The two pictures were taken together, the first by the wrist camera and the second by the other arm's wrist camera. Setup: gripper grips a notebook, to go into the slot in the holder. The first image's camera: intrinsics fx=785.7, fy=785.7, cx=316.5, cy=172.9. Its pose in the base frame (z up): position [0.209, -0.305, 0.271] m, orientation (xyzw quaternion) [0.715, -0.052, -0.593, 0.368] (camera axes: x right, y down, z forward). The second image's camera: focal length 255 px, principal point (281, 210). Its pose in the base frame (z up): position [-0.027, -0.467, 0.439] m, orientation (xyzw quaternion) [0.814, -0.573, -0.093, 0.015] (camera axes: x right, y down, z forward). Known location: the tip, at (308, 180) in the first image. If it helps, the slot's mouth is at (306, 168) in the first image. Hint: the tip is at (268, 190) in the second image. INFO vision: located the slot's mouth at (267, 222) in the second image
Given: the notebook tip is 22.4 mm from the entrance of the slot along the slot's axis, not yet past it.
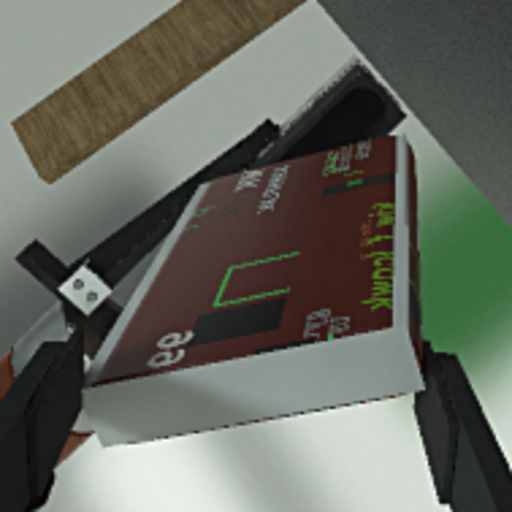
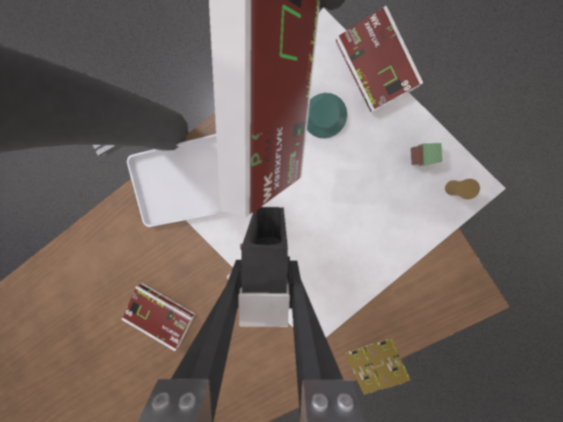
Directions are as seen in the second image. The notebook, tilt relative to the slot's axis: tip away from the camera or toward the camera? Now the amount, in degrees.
12° away

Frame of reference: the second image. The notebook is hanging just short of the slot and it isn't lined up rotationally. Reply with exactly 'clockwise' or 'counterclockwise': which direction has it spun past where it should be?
clockwise

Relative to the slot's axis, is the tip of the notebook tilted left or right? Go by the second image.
Left

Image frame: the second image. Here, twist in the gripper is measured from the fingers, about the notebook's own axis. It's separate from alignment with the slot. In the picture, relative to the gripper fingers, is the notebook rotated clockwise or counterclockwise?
It's rotated counterclockwise.
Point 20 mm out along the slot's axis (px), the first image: (306, 180)
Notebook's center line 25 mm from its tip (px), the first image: (299, 208)
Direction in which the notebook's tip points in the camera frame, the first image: [0.10, -0.38, 0.92]
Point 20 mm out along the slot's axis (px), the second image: (267, 194)
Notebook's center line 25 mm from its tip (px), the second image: (269, 154)
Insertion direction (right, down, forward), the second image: [-0.03, 0.96, 0.27]
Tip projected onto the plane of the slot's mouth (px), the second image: (267, 221)
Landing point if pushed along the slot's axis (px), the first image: (307, 167)
